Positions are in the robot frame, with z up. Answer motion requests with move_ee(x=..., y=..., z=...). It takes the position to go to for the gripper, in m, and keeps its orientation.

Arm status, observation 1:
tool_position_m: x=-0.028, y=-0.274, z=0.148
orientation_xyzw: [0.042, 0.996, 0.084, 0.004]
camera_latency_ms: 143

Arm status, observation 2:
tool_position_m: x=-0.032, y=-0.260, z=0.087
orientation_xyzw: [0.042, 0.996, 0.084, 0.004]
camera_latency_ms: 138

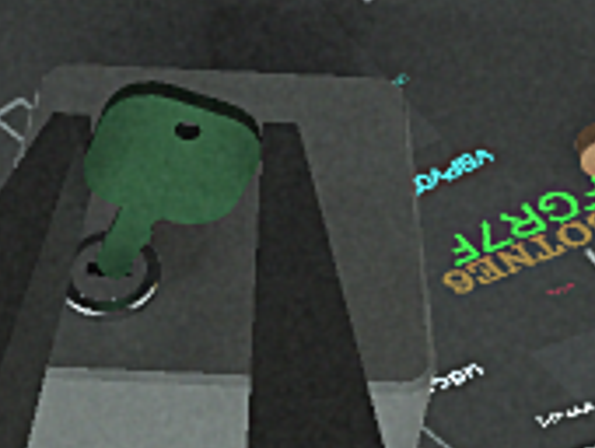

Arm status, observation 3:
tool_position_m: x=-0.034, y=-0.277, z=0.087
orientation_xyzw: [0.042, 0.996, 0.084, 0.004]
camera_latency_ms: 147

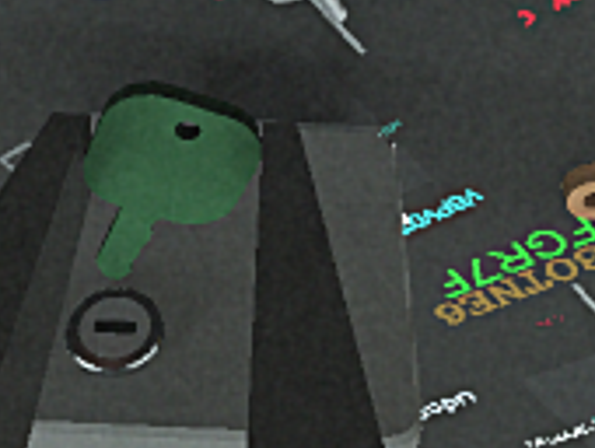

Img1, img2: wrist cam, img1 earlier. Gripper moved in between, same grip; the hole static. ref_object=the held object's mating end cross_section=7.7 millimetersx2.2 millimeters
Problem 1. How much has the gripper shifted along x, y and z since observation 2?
x=-0.002, y=-0.017, z=0.000
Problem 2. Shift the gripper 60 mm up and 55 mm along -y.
move_ee(x=-0.034, y=-0.332, z=0.147)
